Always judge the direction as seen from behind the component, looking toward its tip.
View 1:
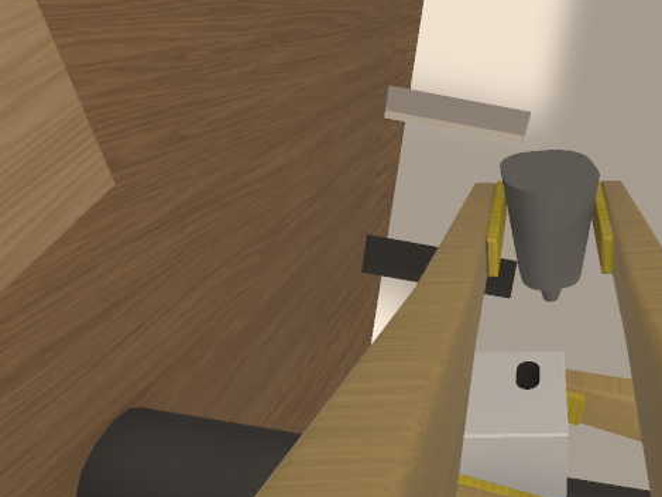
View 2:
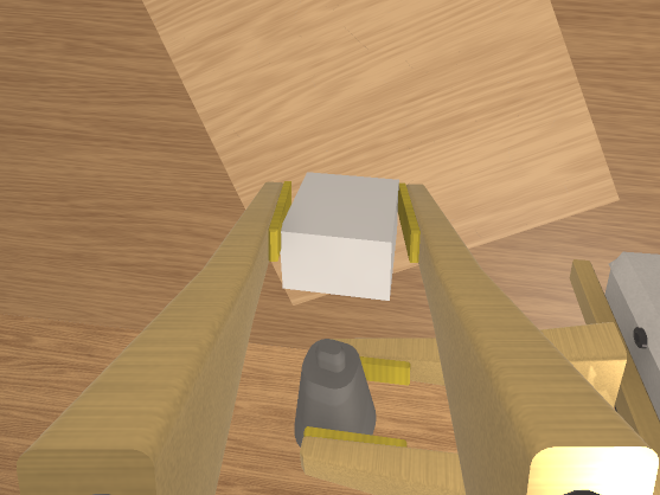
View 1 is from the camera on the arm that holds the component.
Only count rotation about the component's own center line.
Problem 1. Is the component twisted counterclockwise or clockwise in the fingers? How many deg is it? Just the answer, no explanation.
counterclockwise, 11 degrees
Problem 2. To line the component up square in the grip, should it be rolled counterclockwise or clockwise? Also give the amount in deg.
clockwise, 11 degrees
